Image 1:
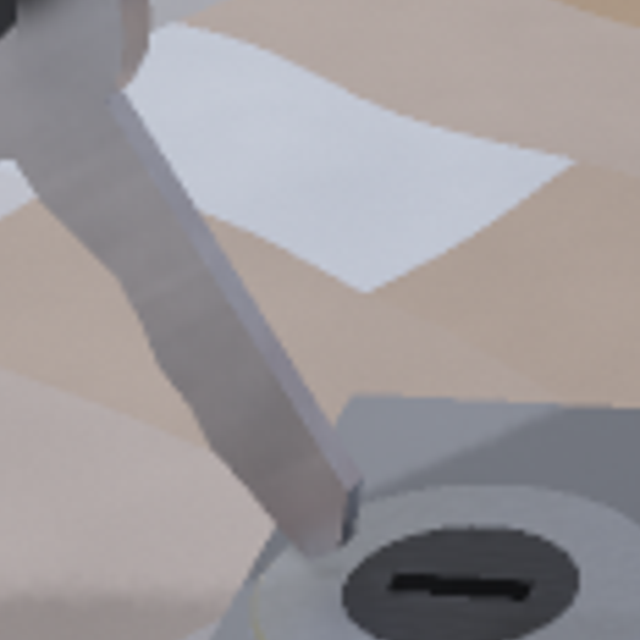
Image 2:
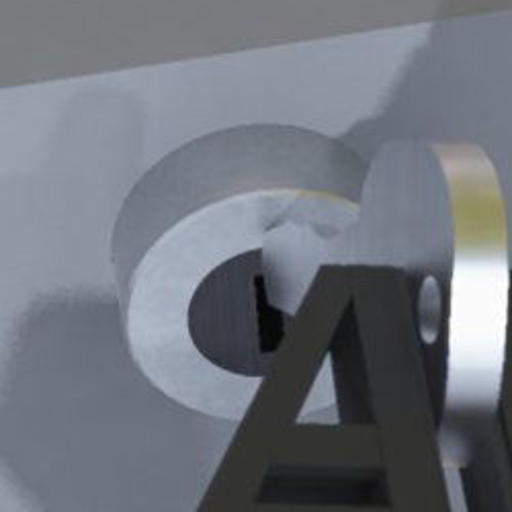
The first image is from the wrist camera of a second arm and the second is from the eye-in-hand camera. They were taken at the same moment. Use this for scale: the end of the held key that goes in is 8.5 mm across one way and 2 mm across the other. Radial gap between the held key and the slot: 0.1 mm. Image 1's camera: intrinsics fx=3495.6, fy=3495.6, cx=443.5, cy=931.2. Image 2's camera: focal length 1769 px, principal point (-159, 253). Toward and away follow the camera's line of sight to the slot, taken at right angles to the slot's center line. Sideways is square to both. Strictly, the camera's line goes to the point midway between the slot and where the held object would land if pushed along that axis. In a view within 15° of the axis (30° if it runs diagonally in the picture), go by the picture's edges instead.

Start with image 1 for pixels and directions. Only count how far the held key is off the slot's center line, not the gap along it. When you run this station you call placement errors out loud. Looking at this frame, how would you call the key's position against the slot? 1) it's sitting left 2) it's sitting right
1

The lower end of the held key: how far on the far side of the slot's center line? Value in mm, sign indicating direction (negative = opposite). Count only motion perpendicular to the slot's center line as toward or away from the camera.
+3.1

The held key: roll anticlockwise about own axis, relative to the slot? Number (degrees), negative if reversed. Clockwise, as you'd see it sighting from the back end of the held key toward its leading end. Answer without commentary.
-12.1

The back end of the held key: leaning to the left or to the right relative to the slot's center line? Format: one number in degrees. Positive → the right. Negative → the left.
-25.4

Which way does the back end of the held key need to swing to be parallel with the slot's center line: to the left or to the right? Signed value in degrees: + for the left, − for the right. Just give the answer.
-25.4

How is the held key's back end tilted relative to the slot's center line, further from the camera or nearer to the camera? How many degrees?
Further, 17.5 degrees
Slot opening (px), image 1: (460, 587)
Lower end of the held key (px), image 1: (332, 548)
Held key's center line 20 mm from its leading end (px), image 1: (155, 265)
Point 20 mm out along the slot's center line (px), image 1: (432, 287)
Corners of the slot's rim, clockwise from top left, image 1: (395, 573), (535, 582), (526, 601), (386, 592)
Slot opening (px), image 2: (269, 313)
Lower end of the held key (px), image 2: (274, 250)
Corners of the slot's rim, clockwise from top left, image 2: (253, 275), (279, 271), (285, 349), (259, 353)
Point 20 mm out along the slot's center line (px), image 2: (311, 465)
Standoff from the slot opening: 1.8 mm
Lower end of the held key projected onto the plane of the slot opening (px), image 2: (270, 238)
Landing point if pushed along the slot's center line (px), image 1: (335, 573)

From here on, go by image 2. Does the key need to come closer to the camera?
No.
